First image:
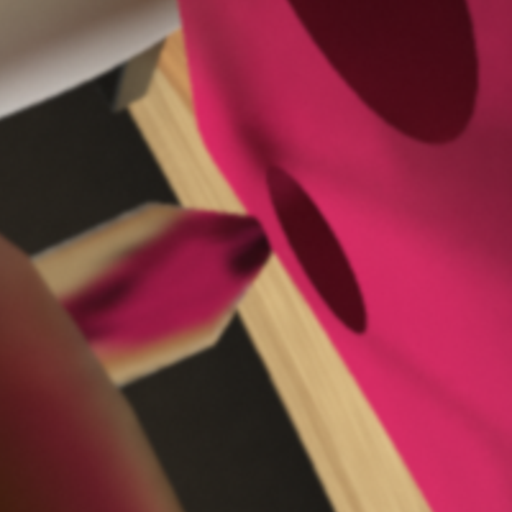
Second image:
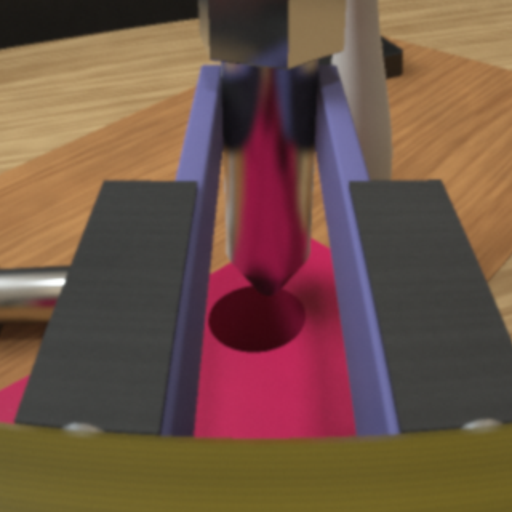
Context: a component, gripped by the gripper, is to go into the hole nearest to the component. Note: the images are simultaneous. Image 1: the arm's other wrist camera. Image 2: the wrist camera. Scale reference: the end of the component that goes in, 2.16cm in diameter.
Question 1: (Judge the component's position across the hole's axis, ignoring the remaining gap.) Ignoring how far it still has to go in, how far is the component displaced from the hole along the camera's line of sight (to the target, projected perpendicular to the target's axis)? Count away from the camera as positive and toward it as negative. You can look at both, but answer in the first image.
+5 mm

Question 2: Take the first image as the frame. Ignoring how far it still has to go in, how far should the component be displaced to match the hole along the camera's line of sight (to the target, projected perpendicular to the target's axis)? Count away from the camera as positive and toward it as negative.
-5 mm

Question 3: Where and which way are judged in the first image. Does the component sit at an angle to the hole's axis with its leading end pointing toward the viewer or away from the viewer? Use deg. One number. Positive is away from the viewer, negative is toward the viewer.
-0.4

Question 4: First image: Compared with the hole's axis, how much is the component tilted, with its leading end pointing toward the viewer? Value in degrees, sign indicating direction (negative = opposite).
0.4

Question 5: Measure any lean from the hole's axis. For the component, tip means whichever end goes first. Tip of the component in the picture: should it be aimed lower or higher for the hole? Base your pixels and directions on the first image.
higher

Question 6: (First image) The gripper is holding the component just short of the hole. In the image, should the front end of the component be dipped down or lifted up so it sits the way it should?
up

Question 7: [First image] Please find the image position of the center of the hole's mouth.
(315, 250)

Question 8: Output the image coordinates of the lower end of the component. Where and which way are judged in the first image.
(262, 235)

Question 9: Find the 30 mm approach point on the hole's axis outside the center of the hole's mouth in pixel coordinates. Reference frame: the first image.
(126, 356)

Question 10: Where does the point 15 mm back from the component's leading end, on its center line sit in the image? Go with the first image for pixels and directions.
(167, 279)

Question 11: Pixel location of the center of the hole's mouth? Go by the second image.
(256, 317)

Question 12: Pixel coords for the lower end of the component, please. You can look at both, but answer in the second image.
(268, 288)

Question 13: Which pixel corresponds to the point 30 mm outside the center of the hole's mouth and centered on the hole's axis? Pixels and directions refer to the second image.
(248, 227)

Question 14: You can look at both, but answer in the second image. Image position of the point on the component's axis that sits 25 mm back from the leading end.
(268, 210)

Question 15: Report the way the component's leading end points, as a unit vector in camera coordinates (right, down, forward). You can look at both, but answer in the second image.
[0.00, 0.91, 0.42]

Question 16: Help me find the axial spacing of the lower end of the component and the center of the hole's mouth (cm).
0.5 cm

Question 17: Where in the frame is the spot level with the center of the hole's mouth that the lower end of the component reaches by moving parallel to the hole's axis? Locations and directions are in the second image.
(269, 300)

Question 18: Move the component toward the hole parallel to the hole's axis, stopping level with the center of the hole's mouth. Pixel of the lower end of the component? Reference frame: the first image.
(290, 220)
